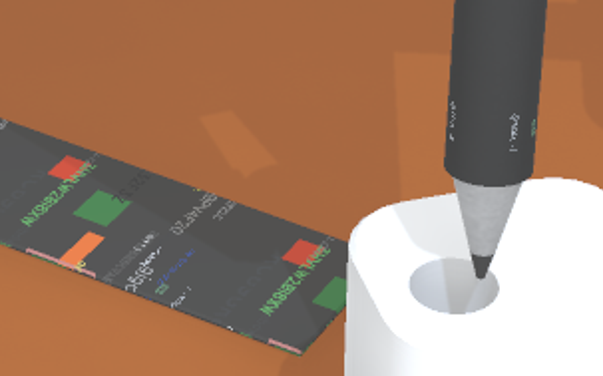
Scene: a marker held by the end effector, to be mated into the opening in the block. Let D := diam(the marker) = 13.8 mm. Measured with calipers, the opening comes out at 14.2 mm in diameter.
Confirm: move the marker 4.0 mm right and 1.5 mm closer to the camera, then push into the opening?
Not yet. That move goes the wrong way. Swing the marker's tail end 10° closer to the camera, pivoting on its leading end. Shift the marker 4.0 mm left and 1.5 mm closer to the camera. Then slide it straight in.
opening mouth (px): (454, 285)
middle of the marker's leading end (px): (480, 277)
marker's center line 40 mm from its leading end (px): (498, 40)
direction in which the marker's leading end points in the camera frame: [-0.06, 0.87, 0.49]
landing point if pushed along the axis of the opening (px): (480, 281)
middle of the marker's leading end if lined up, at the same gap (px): (454, 281)
